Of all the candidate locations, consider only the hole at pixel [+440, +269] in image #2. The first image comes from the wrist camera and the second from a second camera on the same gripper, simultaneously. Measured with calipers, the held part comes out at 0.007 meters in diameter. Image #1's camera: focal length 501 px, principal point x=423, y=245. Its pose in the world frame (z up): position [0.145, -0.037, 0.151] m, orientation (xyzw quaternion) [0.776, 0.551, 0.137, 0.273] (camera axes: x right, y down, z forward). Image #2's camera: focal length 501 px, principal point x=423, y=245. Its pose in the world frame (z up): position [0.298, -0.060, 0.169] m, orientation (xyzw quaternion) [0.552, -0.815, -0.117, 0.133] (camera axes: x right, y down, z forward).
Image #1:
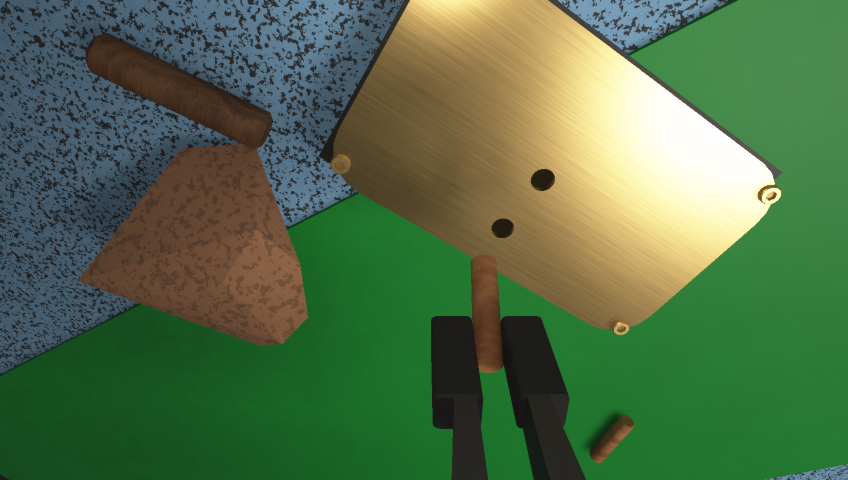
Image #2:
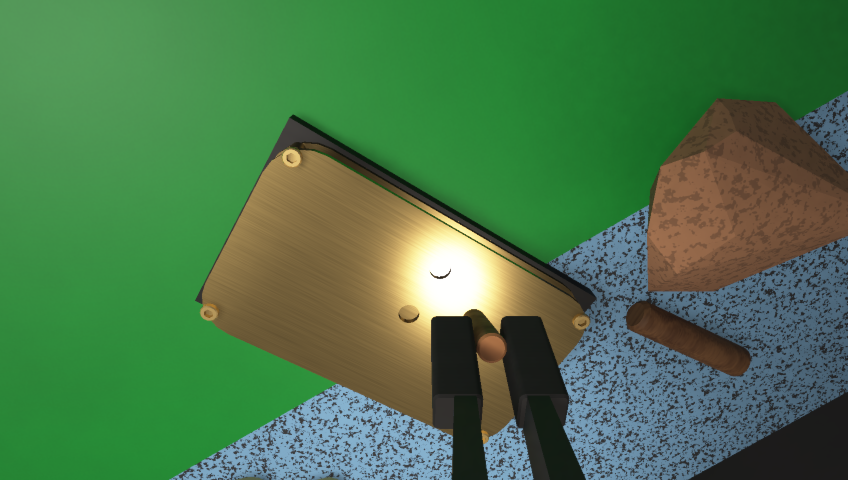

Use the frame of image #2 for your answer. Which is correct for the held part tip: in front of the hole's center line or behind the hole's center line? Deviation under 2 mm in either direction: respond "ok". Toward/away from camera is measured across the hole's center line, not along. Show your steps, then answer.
Image #2: tip at x=473, y=320, hole at x=440, y=269
Image #1: tip at x=483, y=261, hole at x=502, y=228
Let g be the gap along the axis, d the offset away from image #2's camera, and s the offset to the right in image #2
s ≈ 6.8 mm
In image #2 it looks 16.1 mm out along the axis: 0.45 g + 0.89 d - 0.04 s = 16.1
In image #1 it looks 7.8 mm out along the axis: 0.5 g - 0.87 d - 0.03 s = 7.8
Solving: g = 25.5 mm, d = 5.5 mm
Final answer: Behind
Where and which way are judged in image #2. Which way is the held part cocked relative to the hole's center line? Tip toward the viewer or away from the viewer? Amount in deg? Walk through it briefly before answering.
Tip at x=473, y=320
30 mm back along its center line: x=491, y=347
If it were straight, that would be at x=491, y=389
The difference has a component of 35.7 px toward the viewer
At about 3.47 px/mm, that's 35.7 / 3.47 = 10.3 mm
Its tail end leans asin(10.3 / 30) = 20° that way, so its tip points away from the viewer
Final answer: Away, 20°
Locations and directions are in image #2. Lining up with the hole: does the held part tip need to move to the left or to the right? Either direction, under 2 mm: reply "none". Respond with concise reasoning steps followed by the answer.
Tip at x=473, y=320, hole at x=440, y=269
Gap along the axis ≈ 25.5 mm
Pushed straight in, it lands at x=463, y=279
Its miss has a component of 20.3 px to the right
Scale that way ≈ 2.99 px/mm
Offset = 20.3 / 2.99 = 6.8 mm
Final answer: Left
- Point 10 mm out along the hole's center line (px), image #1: x=505, y=244
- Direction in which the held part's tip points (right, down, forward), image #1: [0.04, -0.78, 0.62]
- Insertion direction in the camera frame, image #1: [0.04, -0.52, 0.85]
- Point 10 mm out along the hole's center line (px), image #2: x=442, y=283
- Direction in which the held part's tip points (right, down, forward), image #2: [-0.04, -0.06, 1.00]
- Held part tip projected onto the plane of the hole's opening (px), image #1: x=478, y=217
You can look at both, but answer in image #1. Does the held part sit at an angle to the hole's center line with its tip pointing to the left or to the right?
Right
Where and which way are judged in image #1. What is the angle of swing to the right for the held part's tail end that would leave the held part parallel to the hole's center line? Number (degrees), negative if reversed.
4
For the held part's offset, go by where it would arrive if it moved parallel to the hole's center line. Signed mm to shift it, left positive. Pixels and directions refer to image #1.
-6.9 mm
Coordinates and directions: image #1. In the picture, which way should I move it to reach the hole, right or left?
right
